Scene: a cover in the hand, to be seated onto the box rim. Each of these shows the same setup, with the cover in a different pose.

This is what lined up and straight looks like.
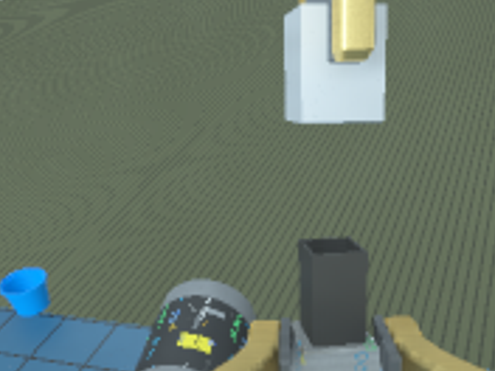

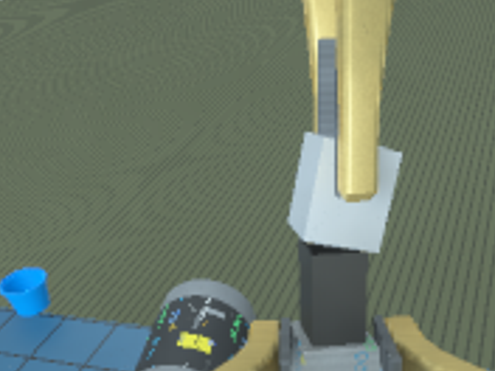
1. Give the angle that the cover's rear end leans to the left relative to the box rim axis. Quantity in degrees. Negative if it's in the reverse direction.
-12
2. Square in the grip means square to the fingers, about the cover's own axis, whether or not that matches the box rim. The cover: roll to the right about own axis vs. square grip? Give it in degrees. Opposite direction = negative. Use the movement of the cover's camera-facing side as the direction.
3
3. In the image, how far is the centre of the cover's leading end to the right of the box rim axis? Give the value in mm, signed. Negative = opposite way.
-0.2
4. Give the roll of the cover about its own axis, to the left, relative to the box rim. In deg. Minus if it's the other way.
0

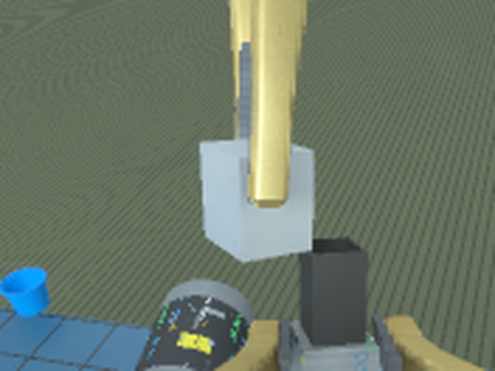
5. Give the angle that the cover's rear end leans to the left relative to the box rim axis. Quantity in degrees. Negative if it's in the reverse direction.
-1
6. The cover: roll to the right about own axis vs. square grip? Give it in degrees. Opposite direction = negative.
20
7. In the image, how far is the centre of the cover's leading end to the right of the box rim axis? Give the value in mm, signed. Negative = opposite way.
-17.4
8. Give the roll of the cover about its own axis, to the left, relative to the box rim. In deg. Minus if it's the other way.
-20

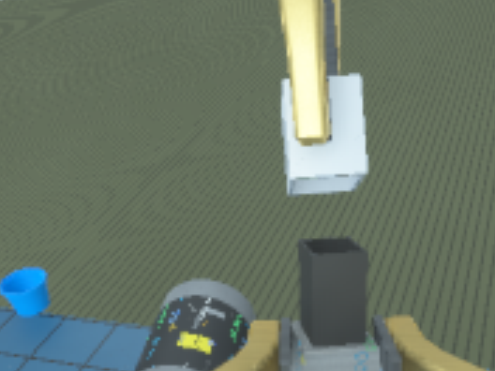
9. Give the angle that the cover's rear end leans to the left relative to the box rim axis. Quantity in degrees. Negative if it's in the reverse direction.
4
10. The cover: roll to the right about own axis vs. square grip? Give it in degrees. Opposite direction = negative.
13
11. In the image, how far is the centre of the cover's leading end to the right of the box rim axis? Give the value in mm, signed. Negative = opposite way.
-1.6
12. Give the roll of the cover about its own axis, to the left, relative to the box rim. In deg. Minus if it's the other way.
7

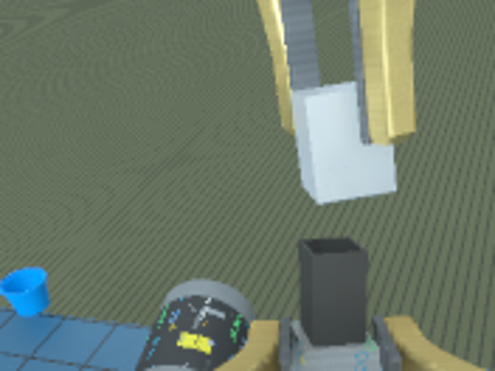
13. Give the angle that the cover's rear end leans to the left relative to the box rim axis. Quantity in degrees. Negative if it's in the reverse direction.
6
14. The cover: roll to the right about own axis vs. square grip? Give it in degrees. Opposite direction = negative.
-21
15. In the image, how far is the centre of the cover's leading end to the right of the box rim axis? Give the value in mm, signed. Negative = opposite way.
3.4
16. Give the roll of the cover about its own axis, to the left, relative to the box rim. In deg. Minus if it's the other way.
2

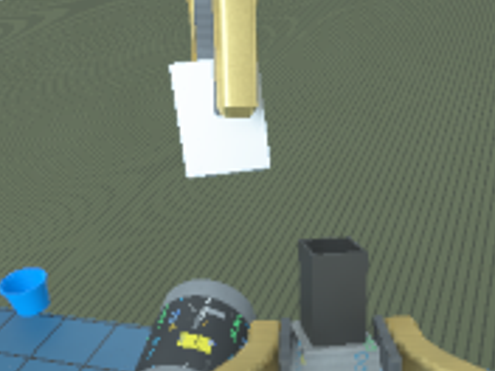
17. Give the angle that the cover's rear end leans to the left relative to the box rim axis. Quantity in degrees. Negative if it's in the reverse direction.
5
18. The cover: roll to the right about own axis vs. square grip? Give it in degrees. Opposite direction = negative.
-10
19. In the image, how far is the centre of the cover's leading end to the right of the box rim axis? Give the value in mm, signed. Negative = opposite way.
-22.9
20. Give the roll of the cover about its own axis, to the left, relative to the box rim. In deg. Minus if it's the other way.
5
